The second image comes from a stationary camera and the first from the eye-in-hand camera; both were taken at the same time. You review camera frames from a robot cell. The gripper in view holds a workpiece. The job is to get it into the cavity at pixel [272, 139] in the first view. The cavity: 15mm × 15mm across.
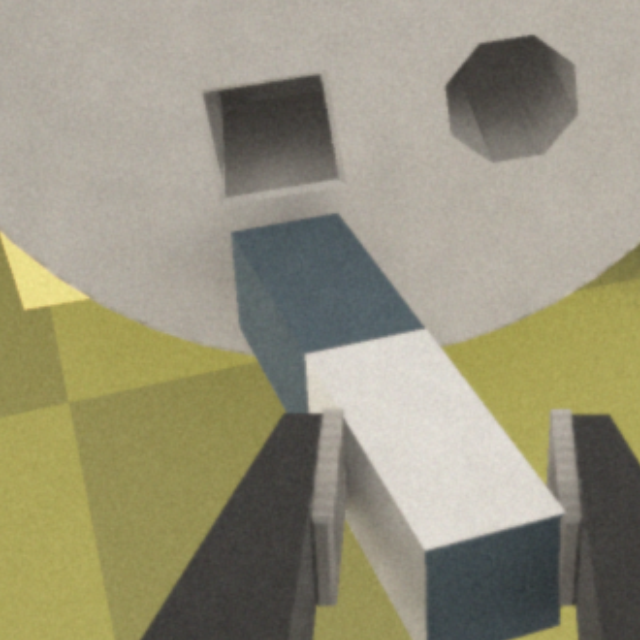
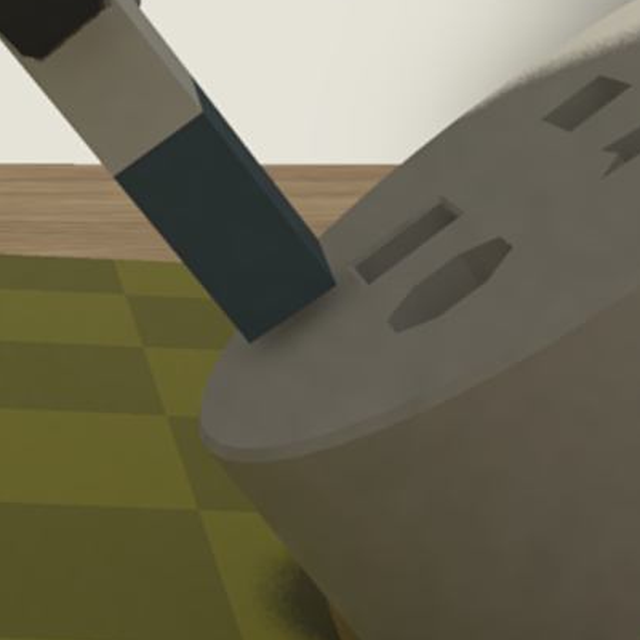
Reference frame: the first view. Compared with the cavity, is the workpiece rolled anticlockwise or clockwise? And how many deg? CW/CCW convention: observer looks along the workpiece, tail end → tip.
7° clockwise
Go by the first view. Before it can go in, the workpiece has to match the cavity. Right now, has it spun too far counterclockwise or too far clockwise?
clockwise
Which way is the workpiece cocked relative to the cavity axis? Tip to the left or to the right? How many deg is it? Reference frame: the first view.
14° left
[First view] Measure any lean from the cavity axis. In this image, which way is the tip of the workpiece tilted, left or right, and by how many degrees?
Left, 14 degrees
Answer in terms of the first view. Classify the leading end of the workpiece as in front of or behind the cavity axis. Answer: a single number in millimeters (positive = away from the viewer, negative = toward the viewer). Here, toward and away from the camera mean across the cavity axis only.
+17.1
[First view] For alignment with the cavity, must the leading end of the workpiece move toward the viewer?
yes
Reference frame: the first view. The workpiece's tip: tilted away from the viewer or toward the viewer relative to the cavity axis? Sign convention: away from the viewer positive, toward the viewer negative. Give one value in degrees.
+1
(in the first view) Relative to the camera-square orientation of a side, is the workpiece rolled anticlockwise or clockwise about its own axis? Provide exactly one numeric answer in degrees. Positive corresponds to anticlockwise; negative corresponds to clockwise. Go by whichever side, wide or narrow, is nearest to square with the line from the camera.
-25
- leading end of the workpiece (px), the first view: [288, 270]
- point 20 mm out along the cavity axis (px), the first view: [280, 213]
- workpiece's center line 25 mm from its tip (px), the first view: [349, 364]
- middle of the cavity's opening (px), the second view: [403, 240]
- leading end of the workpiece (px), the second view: [285, 291]
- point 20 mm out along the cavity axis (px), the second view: [317, 126]
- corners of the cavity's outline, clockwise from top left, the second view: [351, 263], [437, 198], [459, 215], [367, 284]
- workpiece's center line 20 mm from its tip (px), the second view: [203, 188]
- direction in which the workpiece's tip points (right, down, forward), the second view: [0.61, 0.66, 0.43]
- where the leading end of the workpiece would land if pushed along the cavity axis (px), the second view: [302, 313]
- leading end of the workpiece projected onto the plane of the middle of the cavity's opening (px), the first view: [286, 255]
